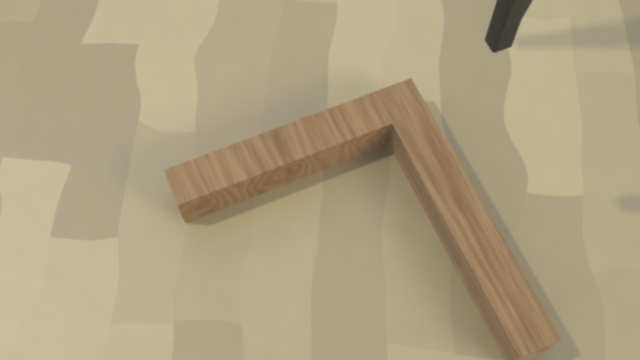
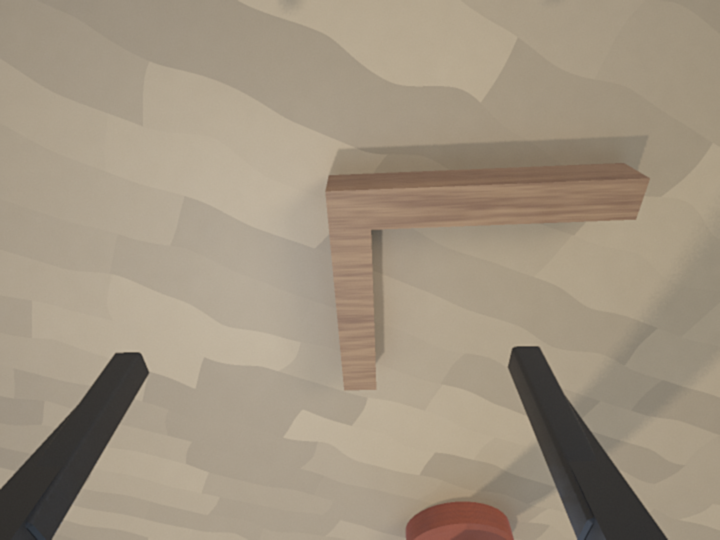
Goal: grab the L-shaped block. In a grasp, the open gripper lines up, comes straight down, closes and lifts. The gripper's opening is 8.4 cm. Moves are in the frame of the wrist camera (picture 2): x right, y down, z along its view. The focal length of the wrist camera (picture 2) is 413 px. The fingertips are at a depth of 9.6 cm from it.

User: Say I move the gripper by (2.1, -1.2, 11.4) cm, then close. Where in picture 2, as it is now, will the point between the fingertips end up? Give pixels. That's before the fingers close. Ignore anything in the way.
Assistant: (386, 286)

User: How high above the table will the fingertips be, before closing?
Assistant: 1.2 cm

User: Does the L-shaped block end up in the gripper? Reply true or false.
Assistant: true

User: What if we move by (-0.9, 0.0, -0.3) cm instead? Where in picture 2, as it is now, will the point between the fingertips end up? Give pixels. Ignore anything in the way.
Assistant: (285, 362)

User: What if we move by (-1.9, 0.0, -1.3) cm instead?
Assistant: (226, 373)
